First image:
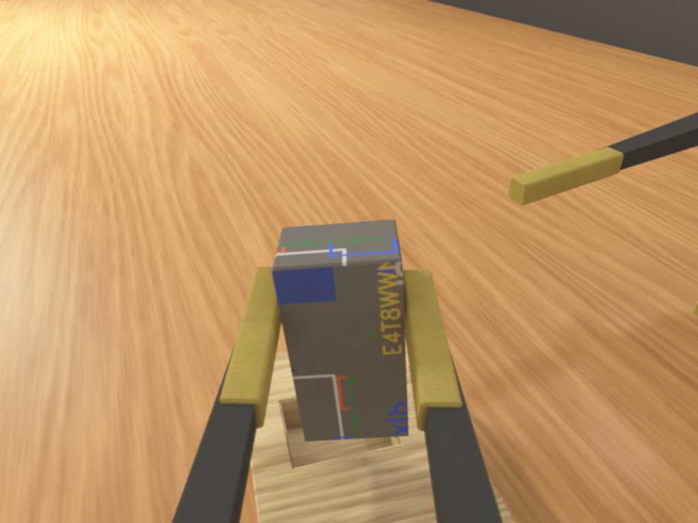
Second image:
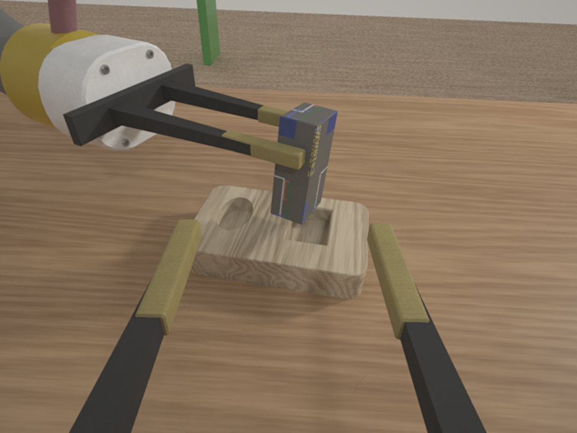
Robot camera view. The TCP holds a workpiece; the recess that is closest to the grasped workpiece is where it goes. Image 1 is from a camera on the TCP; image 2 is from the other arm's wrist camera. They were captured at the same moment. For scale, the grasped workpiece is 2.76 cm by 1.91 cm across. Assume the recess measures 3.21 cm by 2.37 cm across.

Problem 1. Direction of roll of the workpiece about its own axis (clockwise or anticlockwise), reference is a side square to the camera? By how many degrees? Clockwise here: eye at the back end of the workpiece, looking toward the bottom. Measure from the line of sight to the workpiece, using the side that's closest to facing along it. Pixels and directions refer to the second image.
Clockwise, 20°

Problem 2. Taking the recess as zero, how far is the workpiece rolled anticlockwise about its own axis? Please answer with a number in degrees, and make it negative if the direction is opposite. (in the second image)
-16

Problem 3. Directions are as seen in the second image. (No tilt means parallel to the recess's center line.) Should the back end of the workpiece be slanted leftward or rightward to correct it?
It should be slanted leftward.

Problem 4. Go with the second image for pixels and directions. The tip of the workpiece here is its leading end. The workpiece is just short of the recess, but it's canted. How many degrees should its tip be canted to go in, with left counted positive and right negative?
-4°

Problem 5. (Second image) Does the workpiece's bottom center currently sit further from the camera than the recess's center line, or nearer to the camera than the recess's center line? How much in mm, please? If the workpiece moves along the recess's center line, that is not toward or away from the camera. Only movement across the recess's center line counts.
Nearer, 1.9 mm

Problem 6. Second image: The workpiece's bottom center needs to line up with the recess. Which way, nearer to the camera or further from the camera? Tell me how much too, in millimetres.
Further, 1.9 mm

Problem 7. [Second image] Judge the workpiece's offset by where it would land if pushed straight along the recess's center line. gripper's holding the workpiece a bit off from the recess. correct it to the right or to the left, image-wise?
to the right

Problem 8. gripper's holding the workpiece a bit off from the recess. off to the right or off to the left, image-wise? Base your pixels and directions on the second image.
to the left

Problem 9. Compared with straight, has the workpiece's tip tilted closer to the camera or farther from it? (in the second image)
Closer to the camera.

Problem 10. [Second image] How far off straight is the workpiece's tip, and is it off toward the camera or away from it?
5°, toward the camera
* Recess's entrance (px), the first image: [339, 421]
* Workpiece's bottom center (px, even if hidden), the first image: [356, 412]
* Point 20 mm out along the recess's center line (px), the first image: [340, 374]
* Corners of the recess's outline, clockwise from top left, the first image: [280, 402], [377, 383], [402, 441], [294, 466]
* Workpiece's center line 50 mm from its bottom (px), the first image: [339, 261]
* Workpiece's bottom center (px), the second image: [296, 208]
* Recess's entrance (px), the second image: [309, 223]
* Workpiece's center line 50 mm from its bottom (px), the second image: [308, 123]
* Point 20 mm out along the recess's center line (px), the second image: [311, 196]
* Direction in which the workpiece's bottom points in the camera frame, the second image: [-0.11, 0.82, 0.56]
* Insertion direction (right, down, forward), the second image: [-0.03, 0.78, 0.63]
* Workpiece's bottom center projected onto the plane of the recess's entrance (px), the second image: [295, 224]
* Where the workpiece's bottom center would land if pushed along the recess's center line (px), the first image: [355, 440]

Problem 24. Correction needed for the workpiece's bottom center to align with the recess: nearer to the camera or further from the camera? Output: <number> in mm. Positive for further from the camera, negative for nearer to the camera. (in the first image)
6.7

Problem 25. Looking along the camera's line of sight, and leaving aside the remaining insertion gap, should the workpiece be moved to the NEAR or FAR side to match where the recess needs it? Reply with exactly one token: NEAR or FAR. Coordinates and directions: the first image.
FAR

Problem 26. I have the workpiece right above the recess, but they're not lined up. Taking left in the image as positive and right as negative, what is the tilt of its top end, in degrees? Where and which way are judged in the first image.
6°
